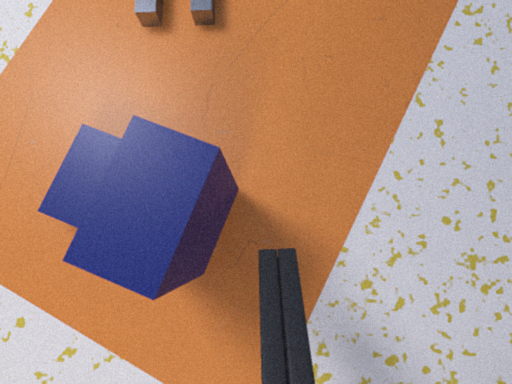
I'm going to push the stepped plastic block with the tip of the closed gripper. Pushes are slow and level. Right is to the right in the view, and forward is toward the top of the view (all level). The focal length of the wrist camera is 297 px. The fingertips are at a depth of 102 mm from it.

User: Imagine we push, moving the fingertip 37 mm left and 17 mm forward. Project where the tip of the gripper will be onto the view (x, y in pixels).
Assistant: [173, 216]

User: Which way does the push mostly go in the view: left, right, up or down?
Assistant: left

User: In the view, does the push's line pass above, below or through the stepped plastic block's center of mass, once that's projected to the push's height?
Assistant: Through it

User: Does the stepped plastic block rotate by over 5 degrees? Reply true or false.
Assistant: false

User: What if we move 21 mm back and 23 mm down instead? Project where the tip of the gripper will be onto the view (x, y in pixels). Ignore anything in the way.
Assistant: [275, 316]
